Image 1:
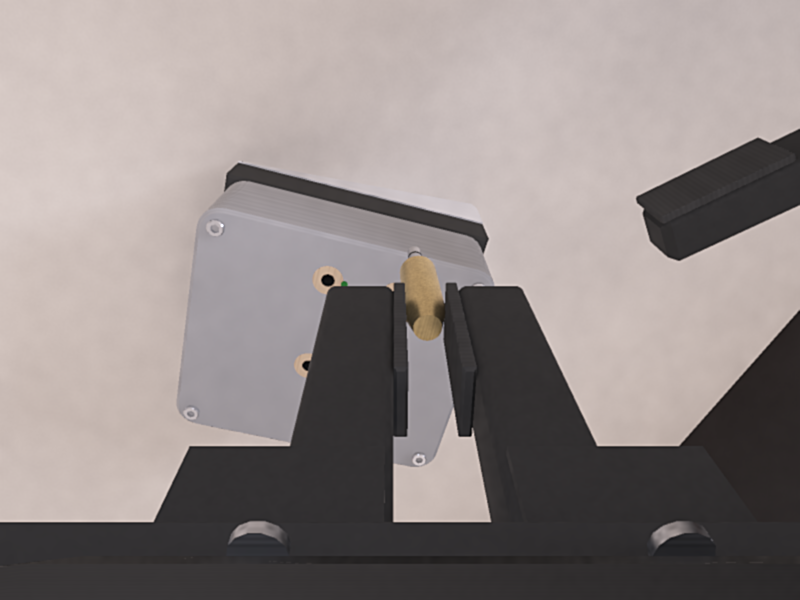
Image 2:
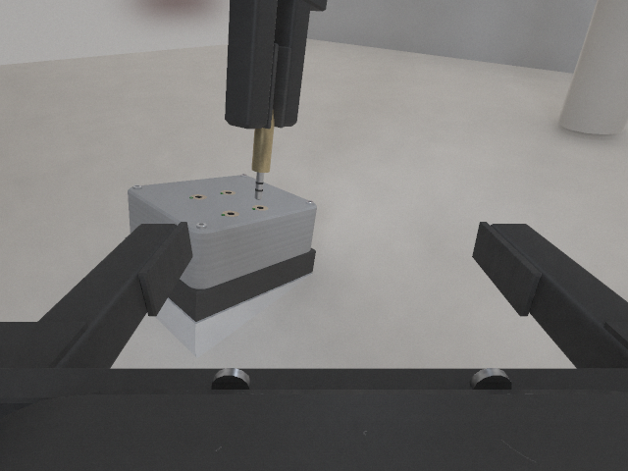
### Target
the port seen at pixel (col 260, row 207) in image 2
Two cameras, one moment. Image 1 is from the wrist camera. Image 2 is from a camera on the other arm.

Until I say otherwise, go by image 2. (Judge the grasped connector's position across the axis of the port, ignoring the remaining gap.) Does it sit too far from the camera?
No.
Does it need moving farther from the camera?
Yes.
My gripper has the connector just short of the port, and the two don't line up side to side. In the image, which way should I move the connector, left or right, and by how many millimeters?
Right, 1.5 mm
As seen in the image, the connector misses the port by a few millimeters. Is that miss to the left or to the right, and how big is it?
To the left, 1.5 mm
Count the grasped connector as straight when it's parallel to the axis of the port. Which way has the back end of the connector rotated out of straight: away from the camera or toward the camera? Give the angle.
Toward the camera, 2°
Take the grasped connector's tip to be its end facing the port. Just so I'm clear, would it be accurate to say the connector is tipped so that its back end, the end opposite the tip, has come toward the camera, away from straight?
Yes
